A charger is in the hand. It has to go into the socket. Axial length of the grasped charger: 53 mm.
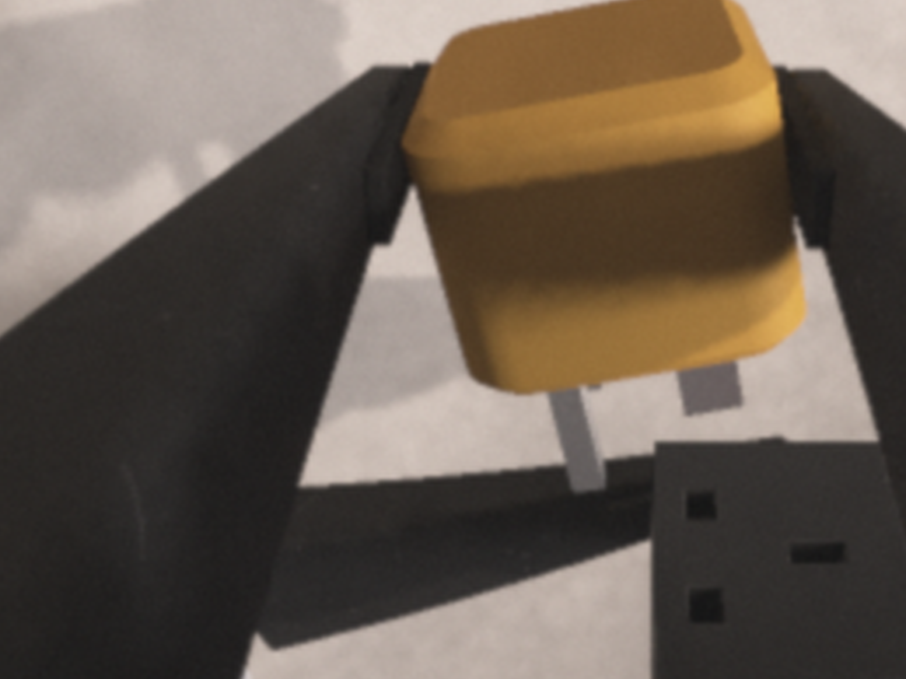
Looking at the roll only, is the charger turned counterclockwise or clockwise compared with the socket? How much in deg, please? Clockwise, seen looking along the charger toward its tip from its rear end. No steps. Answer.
2.7 degrees counterclockwise

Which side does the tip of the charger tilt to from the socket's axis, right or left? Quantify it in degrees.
11.3 degrees right

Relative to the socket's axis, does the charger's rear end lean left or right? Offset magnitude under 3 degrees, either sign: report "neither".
left

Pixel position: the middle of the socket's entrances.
[768, 551]

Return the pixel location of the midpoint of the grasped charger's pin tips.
[658, 414]

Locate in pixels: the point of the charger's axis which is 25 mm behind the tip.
[625, 255]

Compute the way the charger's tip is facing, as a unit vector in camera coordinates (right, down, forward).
[0.19, 0.92, 0.35]

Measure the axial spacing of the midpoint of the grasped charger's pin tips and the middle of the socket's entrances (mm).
24.8

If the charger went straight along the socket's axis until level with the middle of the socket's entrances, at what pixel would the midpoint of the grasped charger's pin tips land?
[652, 549]
